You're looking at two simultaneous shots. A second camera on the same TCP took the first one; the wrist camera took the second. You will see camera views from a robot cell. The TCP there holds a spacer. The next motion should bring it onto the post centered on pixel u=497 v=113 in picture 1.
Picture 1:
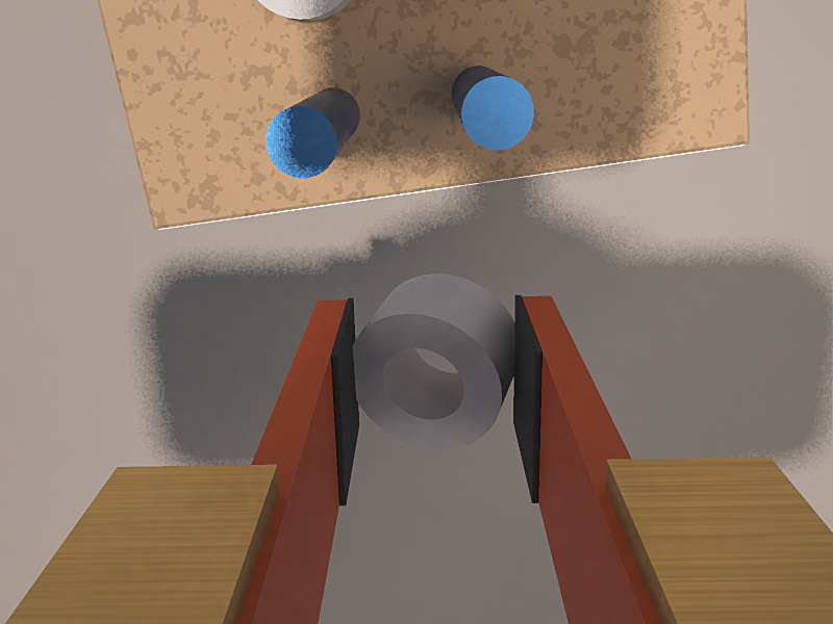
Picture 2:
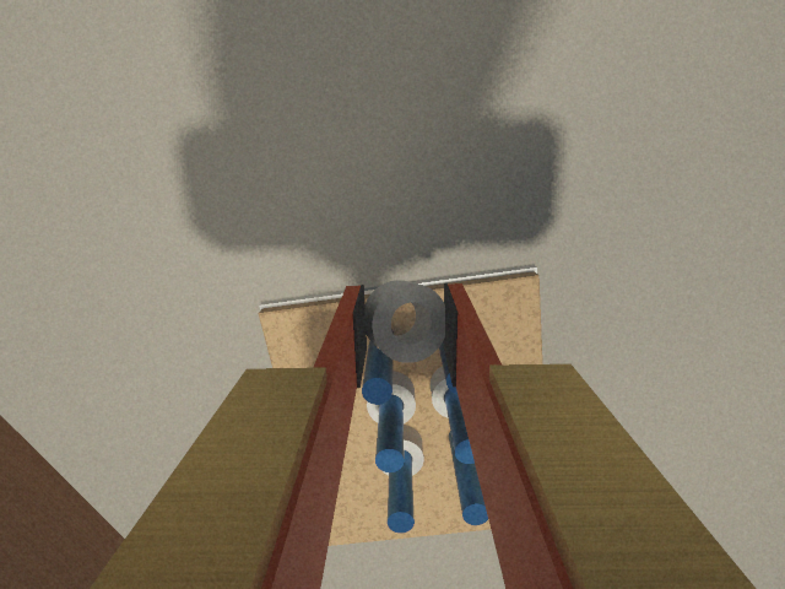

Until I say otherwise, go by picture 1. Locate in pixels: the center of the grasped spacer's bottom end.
[448, 339]
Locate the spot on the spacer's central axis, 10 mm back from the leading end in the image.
[430, 371]
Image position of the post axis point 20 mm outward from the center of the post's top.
[508, 125]
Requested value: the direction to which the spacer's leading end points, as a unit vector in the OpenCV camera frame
[0.31, -0.48, 0.82]
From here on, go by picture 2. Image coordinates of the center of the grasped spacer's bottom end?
[397, 316]
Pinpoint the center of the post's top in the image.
[376, 391]
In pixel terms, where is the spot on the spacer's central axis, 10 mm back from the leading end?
[407, 321]
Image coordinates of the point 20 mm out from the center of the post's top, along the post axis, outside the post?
[374, 421]
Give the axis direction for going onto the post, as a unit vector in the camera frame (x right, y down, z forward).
[0.01, -0.31, 0.95]
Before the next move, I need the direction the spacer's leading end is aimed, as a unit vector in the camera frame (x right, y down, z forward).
[-0.29, -0.10, 0.95]
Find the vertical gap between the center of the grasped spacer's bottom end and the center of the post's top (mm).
12
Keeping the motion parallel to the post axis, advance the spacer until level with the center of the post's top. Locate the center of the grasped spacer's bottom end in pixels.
[397, 305]
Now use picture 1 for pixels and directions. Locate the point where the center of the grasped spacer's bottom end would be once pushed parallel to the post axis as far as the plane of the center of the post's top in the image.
[446, 318]
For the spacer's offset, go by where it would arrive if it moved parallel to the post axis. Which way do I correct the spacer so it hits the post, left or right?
right
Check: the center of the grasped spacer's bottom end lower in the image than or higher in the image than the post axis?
Lower
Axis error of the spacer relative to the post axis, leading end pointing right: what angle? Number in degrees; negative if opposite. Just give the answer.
18
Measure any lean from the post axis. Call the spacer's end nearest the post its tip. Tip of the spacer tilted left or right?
Right
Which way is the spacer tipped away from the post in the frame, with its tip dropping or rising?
rising
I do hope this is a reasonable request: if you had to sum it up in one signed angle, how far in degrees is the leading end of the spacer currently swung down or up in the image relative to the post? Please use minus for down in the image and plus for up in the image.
+11°
